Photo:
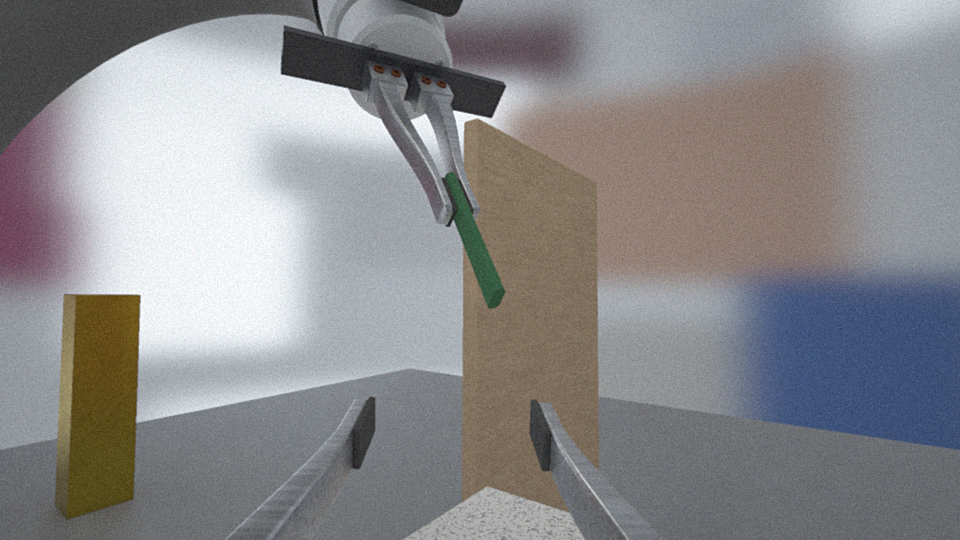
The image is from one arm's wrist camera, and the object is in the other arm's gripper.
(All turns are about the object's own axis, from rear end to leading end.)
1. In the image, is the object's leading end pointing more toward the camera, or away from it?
Toward
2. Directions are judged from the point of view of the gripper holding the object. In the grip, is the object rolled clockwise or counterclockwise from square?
Clockwise
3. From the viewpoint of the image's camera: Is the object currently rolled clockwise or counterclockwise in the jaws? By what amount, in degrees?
Counterclockwise, 6.8°
